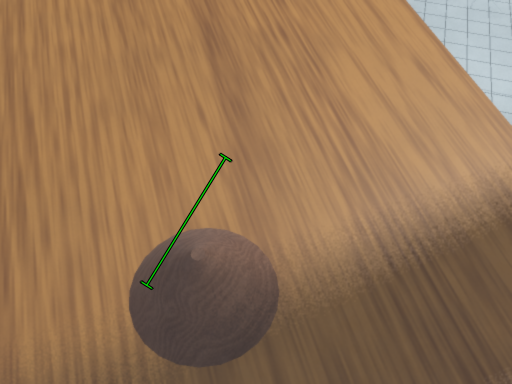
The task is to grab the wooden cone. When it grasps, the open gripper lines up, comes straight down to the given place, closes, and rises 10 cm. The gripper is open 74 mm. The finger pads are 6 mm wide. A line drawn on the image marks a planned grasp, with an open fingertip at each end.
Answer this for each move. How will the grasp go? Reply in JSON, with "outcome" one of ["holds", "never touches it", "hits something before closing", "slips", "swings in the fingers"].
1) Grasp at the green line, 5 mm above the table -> {"outcome": "hits something before closing"}
